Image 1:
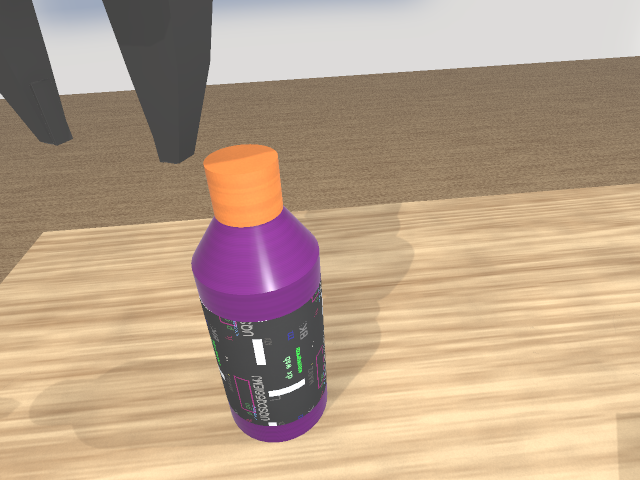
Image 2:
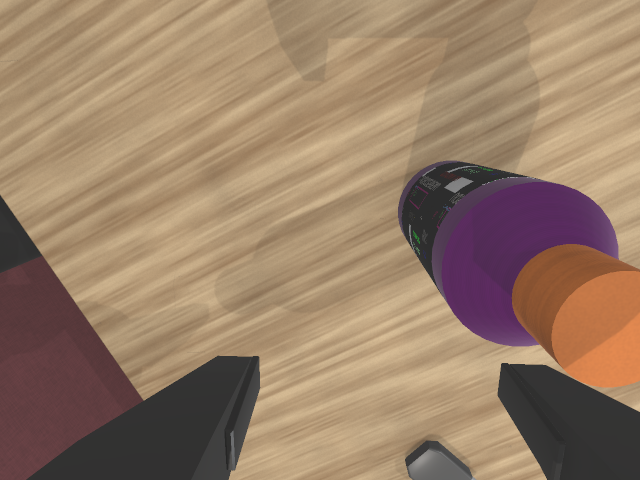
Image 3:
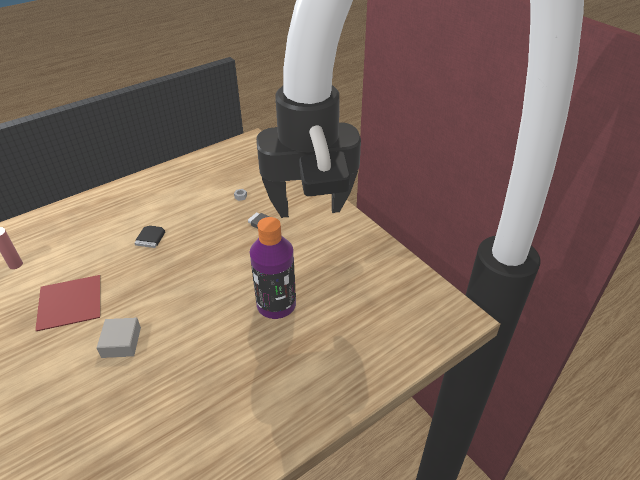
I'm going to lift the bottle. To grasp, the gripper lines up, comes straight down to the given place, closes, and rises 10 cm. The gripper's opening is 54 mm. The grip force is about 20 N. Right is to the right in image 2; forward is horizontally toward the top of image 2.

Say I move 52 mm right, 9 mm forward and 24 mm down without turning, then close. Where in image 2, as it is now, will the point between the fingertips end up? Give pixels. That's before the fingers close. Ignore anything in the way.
(561, 299)

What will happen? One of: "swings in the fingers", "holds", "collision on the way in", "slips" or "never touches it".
holds
